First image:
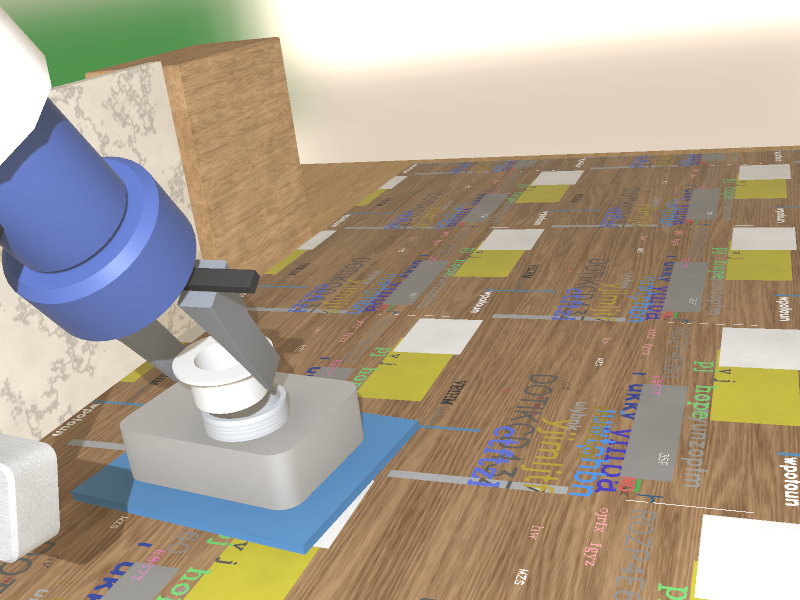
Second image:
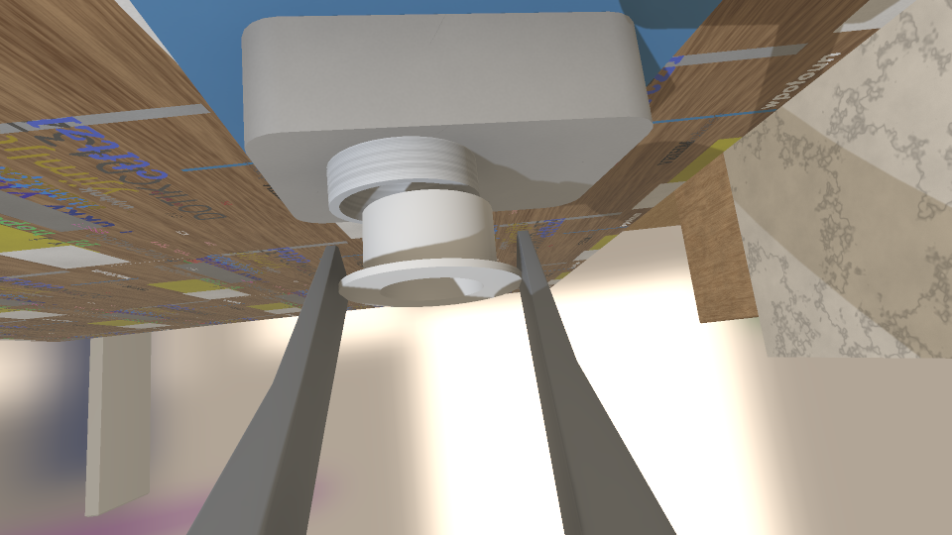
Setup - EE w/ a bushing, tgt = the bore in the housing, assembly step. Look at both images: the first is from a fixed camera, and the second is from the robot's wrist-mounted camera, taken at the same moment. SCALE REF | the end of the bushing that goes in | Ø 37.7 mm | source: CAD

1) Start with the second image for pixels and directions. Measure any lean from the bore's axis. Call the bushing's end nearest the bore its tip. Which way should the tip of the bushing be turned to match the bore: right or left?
Left

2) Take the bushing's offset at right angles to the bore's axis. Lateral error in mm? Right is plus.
6.1 mm

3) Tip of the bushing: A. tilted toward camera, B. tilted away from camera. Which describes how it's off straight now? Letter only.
B
